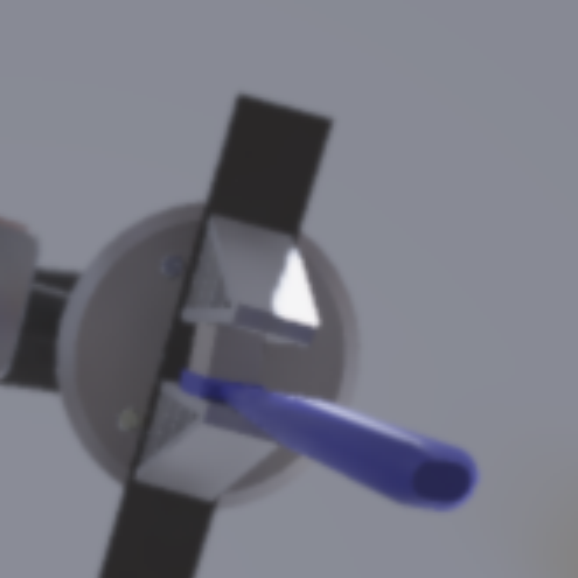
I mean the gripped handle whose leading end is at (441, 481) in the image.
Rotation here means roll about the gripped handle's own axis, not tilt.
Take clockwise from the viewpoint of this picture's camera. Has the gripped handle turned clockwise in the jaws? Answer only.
No
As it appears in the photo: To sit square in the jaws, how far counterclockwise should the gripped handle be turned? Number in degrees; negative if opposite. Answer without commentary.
-6.5
